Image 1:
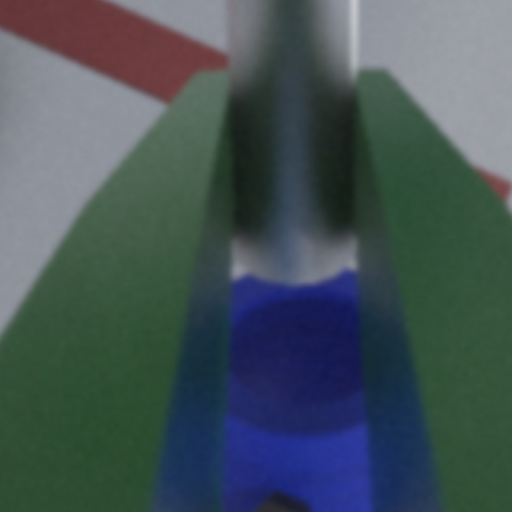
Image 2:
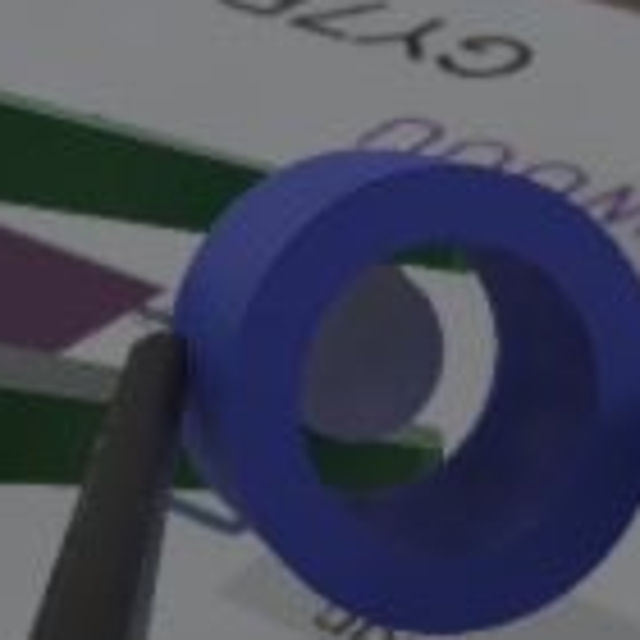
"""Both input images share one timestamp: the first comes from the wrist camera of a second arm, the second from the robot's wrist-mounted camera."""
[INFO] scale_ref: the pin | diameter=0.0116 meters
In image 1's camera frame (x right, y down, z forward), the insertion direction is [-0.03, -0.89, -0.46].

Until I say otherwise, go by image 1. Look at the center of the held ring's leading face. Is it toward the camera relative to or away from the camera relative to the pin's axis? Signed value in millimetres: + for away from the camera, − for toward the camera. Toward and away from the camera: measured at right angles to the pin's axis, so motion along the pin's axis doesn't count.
-0.4
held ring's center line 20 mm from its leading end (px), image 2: (446, 393)
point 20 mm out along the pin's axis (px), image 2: (380, 385)
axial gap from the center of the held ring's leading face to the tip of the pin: 10.7 mm
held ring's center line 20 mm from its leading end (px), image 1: (307, 473)
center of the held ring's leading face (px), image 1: (305, 342)
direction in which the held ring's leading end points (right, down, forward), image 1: [-0.04, -0.80, -0.59]
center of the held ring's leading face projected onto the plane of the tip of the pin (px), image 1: (304, 253)
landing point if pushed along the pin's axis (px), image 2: (353, 334)
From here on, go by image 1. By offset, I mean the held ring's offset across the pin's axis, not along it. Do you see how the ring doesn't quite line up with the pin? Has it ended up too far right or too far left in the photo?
It's ended up too far right.
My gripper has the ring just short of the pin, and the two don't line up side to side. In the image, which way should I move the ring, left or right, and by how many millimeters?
Left, 1.0 mm
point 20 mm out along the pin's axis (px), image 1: (296, 413)
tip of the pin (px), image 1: (294, 250)
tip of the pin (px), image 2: (356, 350)
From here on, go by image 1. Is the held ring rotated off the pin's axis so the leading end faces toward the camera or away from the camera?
toward
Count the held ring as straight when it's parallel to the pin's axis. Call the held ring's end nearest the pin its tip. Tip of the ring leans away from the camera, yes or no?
No
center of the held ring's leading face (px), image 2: (364, 350)
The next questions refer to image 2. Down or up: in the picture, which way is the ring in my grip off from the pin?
up
